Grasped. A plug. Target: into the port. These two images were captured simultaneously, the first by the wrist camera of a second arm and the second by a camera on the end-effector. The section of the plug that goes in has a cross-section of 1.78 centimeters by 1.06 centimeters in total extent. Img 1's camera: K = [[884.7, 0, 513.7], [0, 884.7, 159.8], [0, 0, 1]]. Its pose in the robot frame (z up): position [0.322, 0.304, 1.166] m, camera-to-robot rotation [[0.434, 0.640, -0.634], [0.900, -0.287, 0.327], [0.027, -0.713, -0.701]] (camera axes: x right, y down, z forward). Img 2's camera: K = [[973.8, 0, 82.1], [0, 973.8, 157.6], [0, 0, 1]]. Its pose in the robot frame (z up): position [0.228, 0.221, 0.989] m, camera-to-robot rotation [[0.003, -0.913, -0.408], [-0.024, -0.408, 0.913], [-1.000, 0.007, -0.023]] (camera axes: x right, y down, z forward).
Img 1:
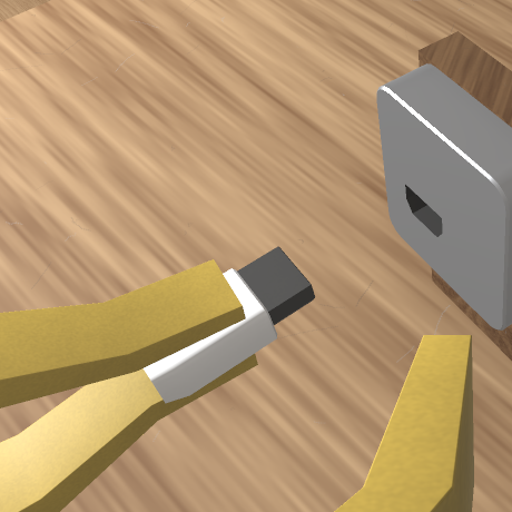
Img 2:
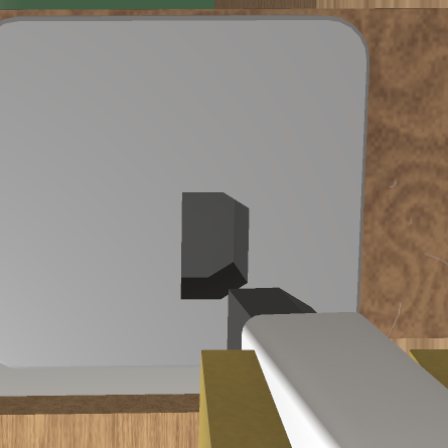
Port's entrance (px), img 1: [424, 213]
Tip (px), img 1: [298, 275]
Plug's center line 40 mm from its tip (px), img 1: [168, 356]
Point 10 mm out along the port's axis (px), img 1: [397, 229]
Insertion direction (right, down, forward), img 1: [0.75, -0.45, 0.48]
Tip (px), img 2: [267, 355]
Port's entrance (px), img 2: [214, 246]
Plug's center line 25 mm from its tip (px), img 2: [336, 445]
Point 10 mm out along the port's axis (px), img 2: [225, 261]
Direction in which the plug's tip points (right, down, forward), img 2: [-0.09, -0.16, 0.98]
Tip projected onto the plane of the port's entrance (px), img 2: [215, 267]
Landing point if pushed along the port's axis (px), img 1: [416, 206]

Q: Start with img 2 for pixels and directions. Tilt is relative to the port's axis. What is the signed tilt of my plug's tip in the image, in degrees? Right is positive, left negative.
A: -3.7°

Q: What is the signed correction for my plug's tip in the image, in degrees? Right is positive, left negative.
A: 3.7°

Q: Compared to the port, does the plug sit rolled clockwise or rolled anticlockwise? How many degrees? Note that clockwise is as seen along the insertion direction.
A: 0.0°

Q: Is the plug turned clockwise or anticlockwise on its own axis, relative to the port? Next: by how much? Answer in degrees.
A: 0.0°

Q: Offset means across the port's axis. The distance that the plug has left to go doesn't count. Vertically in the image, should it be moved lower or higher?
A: Higher

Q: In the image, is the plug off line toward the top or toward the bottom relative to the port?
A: Toward the bottom

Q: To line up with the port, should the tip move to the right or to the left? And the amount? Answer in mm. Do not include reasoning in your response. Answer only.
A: Left, 0.1 mm

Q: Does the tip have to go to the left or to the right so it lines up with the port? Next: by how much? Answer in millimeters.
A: Left, 0.1 mm

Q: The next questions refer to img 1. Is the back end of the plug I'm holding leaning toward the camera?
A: No.

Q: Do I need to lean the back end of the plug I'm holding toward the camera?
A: Yes.
